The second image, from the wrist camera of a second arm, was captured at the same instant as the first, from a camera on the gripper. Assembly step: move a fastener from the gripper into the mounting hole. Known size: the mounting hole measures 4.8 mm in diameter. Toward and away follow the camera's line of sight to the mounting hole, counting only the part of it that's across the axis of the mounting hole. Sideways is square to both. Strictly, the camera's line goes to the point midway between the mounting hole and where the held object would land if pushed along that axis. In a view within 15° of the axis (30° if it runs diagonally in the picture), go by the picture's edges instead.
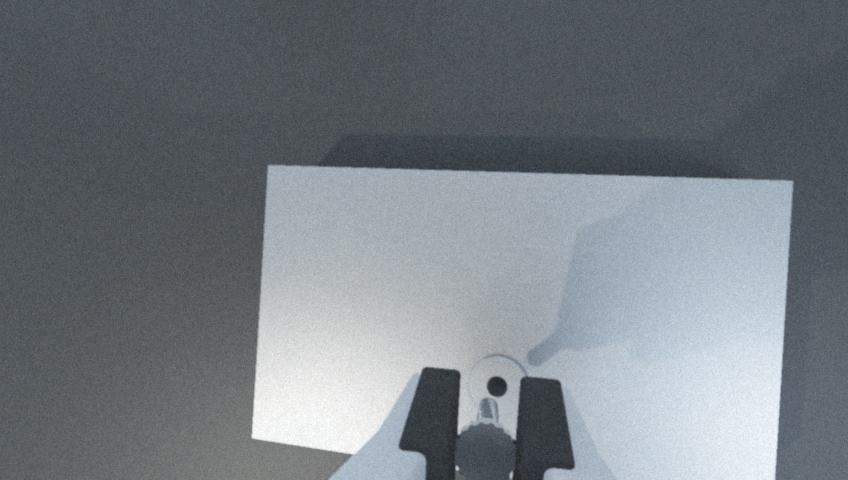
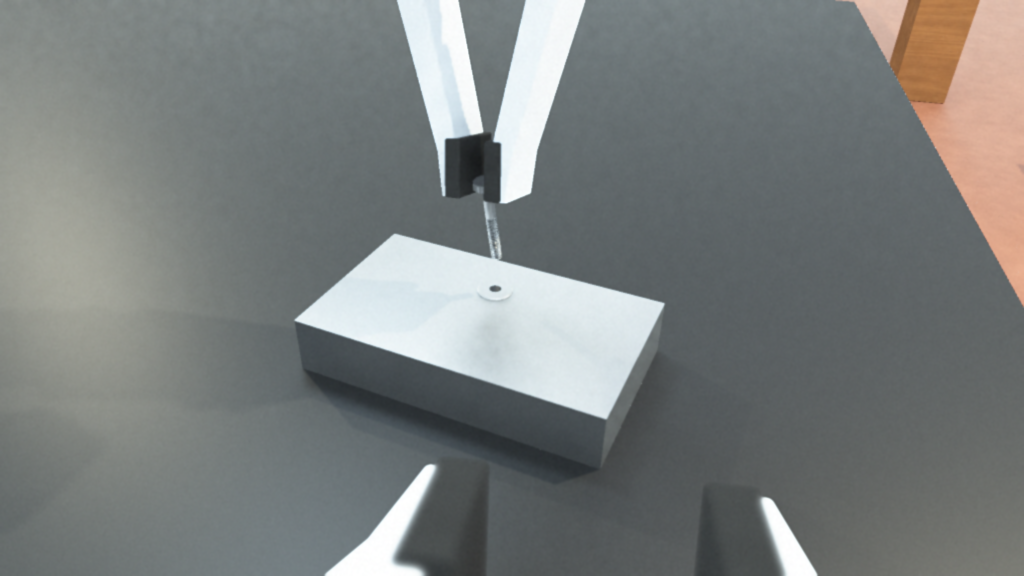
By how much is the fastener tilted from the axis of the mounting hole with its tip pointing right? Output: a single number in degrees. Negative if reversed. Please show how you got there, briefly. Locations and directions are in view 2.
Tip at (496, 257)
20 mm back along its center line: (490, 210)
If it were straight, that would be at (497, 209)
The difference has a component of 7.2 px left
At about 2.79 px/mm, that's 7.2 / 2.79 = 2.6 mm
Its rear end leans asin(2.6 / 20) = 7° that way, so its tip points right
Answer: 7

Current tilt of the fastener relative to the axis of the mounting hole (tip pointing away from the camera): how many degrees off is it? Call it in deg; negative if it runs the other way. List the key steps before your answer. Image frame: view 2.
Tip at (496, 257)
20 mm back along its center line: (490, 210)
If it were straight, that would be at (497, 209)
The difference has a component of 0.0 px towards the camera
At about 1.33 px/mm, that's 0.0 / 1.33 = 0.0 mm
Its rear end leans asin(0.0 / 20) = 0° that way
Answer: 0

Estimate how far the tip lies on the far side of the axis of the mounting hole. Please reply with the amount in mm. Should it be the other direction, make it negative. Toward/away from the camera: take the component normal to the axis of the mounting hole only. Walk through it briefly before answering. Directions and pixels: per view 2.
View 2: tip at (496, 257), mounting hole at (495, 288)
View 1: tip at (488, 406), mounting hole at (497, 386)
Let g be the gap along the axis, d the offset away from view 2's camera, and s the offset to the right in view 2
s ≈ 0.4 mm
In view 2 it looks 11.7 mm out along the axis: 0.83 g + 0.56 d = 11.7
In view 1 it looks 0.3 mm across the axis (right is positive): 0.74 d - 0.67 s = 0.3
Solving: g = 13.6 mm, d = 0.8 mm
Answer: 0.8

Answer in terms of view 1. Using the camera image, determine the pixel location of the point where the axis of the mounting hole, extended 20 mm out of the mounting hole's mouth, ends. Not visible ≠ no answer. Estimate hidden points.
(484, 411)

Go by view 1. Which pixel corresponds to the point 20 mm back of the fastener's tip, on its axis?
(486, 433)

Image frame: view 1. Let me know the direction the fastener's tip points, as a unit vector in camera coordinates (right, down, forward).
[0.13, 0.06, 0.99]

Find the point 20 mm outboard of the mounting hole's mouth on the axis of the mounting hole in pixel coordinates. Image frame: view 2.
(495, 243)

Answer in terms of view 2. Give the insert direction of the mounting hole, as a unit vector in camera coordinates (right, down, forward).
[-0.02, 0.82, 0.57]

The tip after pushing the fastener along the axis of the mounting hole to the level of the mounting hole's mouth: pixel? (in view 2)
(496, 287)

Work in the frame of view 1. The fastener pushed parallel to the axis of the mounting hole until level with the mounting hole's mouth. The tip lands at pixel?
(496, 390)

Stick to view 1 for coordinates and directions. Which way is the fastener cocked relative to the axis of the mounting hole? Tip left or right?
Left

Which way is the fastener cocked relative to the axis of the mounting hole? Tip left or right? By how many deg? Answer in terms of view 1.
5° left
